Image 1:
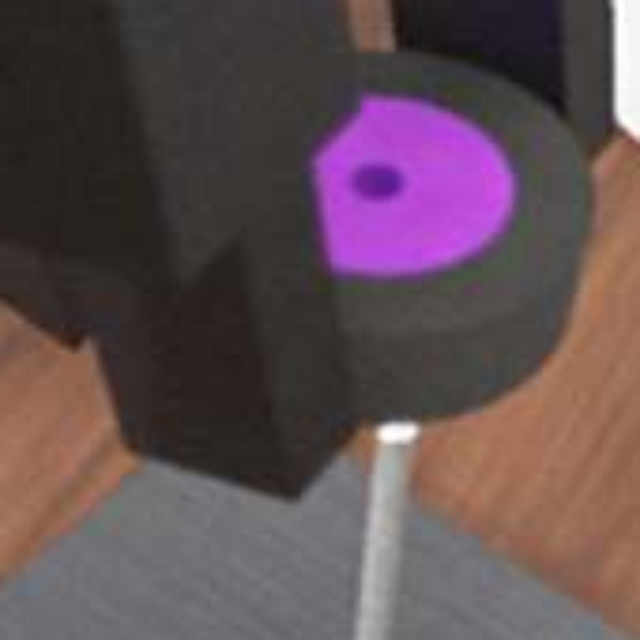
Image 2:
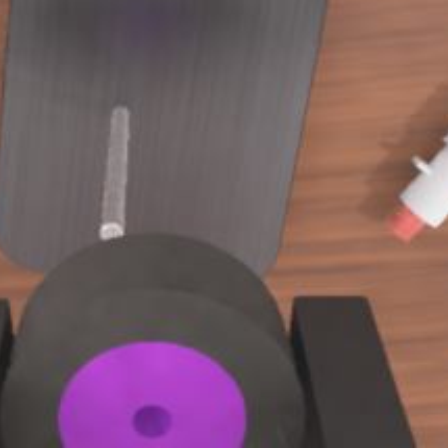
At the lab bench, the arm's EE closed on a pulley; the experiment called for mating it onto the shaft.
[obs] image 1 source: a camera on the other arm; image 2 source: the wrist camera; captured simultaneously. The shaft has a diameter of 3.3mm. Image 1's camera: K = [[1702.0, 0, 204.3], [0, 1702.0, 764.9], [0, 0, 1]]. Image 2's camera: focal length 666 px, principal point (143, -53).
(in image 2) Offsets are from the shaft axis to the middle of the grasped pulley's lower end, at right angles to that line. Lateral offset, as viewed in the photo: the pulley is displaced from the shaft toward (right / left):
Right
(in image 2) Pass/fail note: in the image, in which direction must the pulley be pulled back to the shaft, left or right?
Left
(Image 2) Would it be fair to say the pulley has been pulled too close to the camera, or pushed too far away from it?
pushed
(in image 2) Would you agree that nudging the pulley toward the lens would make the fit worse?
No
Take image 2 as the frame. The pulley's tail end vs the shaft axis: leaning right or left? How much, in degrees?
0 degrees
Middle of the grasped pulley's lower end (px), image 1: (366, 286)
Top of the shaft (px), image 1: (398, 424)
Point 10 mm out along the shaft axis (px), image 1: (408, 339)
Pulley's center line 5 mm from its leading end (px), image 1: (371, 234)
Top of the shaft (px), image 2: (111, 234)
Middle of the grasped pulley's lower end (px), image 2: (151, 346)
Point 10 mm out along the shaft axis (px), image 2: (108, 283)
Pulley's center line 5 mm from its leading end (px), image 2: (151, 382)
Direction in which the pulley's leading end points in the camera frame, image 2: [0.00, -0.22, 0.98]
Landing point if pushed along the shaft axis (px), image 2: (150, 242)
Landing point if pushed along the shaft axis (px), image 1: (351, 456)
